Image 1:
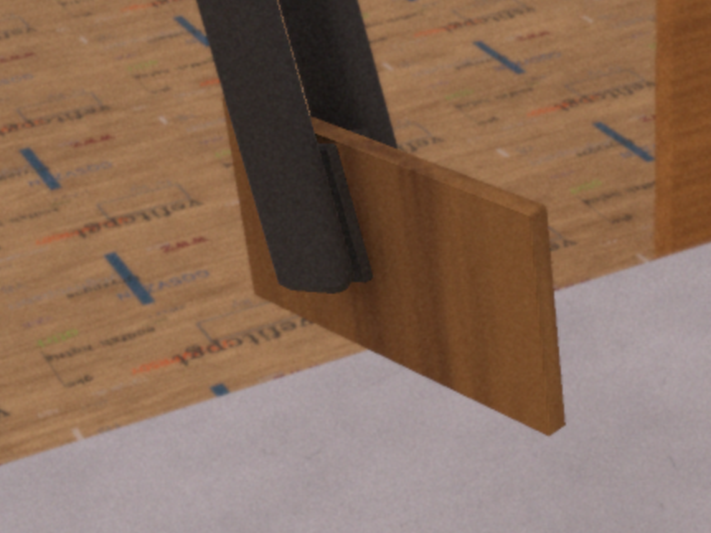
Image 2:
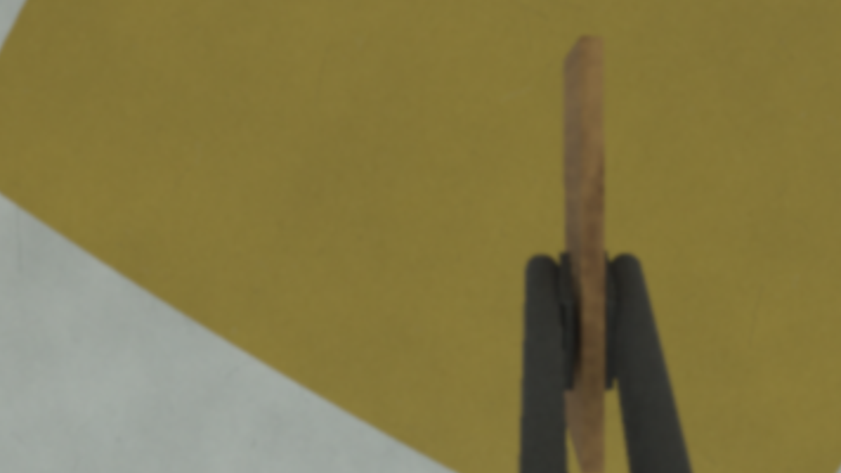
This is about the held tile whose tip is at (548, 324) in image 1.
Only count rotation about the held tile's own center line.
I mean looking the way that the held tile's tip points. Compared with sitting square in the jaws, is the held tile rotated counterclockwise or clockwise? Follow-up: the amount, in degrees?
clockwise, 3°
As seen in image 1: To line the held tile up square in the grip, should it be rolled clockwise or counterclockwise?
clockwise
